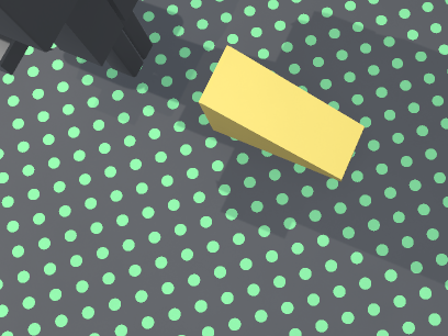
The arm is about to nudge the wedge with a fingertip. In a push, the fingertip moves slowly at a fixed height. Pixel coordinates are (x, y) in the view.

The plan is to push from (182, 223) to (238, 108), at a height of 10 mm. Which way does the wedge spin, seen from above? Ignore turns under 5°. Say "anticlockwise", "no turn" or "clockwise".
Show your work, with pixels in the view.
In the view, it goes mostly up.
The center of mass is at (269, 113).
The push's line passes left of the center of mass.
Pushing up, left of the center of mass, turns it clockwise.
Answer: clockwise
